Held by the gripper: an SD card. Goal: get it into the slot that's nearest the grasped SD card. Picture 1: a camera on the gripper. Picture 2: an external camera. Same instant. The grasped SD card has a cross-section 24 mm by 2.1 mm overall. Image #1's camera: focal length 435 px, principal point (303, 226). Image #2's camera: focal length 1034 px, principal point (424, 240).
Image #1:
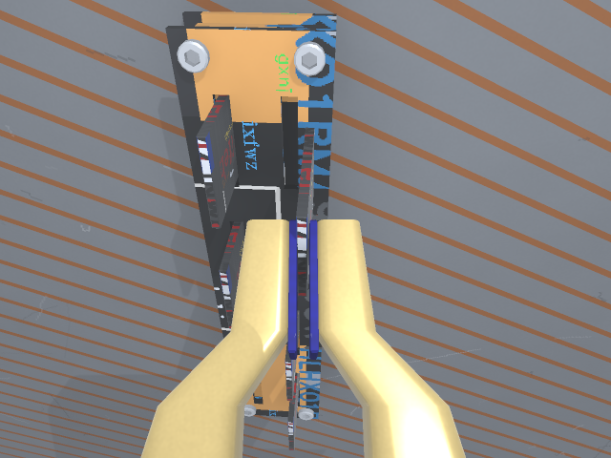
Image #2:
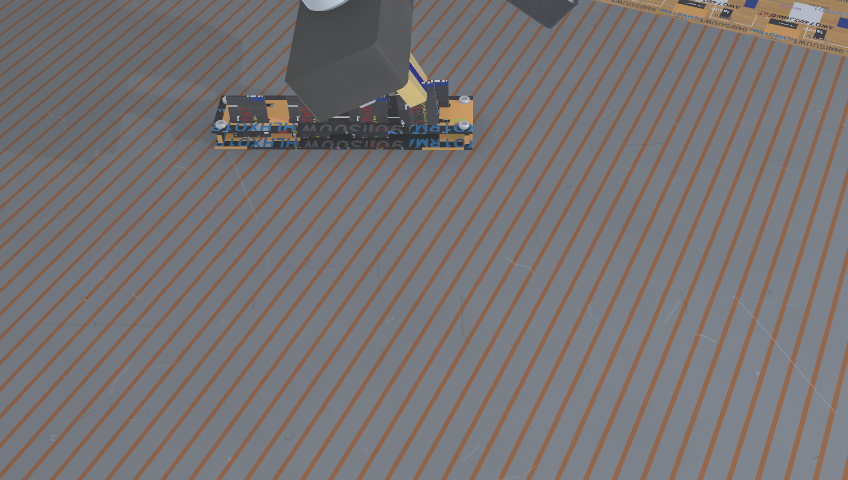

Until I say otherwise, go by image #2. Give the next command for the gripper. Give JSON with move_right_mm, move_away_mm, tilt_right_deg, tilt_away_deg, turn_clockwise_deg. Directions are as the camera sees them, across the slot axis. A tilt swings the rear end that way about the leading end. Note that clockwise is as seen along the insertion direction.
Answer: {"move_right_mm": 5.9, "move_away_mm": 4.7, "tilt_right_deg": 4, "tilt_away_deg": 0, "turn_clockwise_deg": 0}
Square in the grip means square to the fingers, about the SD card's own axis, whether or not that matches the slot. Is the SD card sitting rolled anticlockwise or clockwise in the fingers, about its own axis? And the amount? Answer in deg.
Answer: 0 degrees
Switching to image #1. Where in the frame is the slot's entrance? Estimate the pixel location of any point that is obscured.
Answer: (290, 146)
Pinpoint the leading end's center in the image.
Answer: (309, 168)
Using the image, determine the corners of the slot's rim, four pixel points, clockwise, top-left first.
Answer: (280, 96), (297, 96), (298, 189), (283, 188)
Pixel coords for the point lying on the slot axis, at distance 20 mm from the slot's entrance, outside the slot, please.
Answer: (281, 191)
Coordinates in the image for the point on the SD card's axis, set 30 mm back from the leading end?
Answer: (302, 253)
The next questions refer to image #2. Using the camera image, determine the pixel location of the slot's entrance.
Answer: (429, 121)
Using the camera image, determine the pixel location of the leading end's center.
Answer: (419, 124)
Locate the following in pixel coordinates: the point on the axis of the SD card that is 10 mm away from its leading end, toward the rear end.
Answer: (418, 112)
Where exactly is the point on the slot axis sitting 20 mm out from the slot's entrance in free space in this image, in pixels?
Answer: (428, 95)
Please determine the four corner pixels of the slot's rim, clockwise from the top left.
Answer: (408, 119), (449, 119), (449, 123), (408, 123)
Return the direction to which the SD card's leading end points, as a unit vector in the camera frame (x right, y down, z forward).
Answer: [0.10, 0.70, 0.70]
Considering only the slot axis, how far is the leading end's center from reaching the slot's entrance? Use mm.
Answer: 1.1 mm
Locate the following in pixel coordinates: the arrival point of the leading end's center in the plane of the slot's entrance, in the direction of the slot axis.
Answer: (419, 126)
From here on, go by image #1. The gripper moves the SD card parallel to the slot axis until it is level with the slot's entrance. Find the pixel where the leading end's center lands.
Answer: (309, 166)
